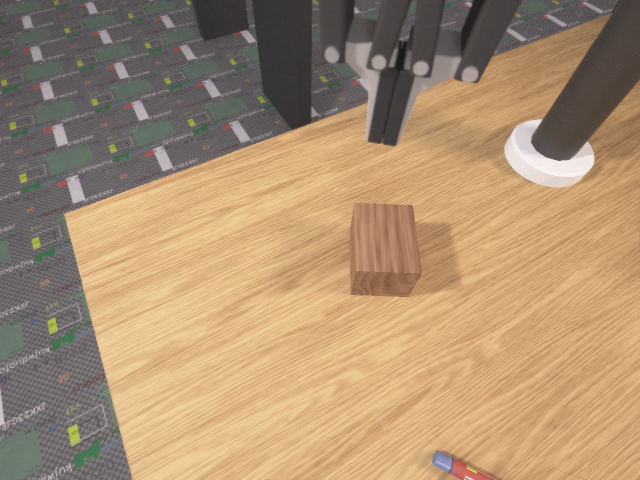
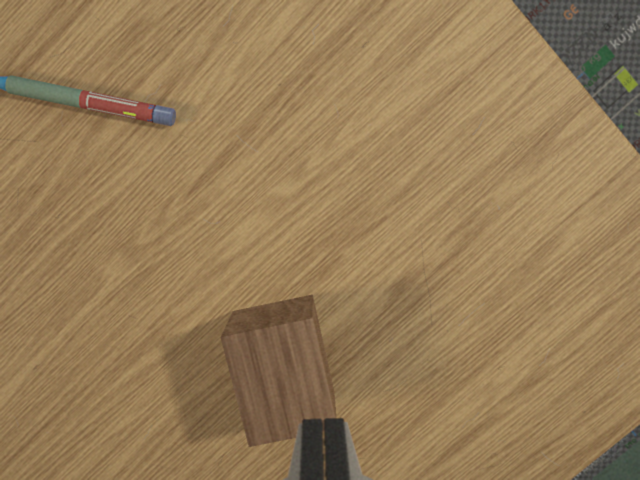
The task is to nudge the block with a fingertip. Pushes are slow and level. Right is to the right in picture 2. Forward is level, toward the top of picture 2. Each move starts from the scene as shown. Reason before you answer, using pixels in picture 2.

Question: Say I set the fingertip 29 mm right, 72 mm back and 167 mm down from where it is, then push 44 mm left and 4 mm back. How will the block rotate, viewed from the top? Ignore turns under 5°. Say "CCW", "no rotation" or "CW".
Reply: Center of mass: (282, 367)
Path: (367, 404) to (292, 410)
Looking along the push, its line passes 24 mm left of the center of mass.
Pushing on the left turns it clockwise.
Answer: CW

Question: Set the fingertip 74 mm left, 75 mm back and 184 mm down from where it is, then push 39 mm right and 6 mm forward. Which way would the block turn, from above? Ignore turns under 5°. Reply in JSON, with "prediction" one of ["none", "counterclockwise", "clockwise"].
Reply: Center of mass: (282, 367)
Path: (200, 396) to (263, 386)
Looking along the push, its line passes 15 mm right of the center of mass.
Pushing on the right turns it counterclockwise.
Answer: {"prediction": "counterclockwise"}

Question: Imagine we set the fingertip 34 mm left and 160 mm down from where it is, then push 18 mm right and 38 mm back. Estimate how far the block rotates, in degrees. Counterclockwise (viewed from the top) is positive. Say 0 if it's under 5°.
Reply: Center of mass: (282, 367)
Path: (258, 289) to (290, 353)
Looking along the push, its line passes 11 mm left of the center of mass.
Pushing on the left turns it clockwise.
Answer: -15

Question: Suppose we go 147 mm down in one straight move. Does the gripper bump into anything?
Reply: Path of the gripper's tip: (323, 449) to (319, 296)
Height above the table: 198 mm to 52 mm
Nothing is in the way.
Answer: No.

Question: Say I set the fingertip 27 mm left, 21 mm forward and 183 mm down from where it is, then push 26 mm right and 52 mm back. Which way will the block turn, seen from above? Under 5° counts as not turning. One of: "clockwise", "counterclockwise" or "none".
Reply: Center of mass: (282, 367)
Path: (272, 246) to (315, 329)
Looking along the push, its line passes 27 mm left of the center of mass.
Pushing on the left turns it clockwise.
Answer: clockwise
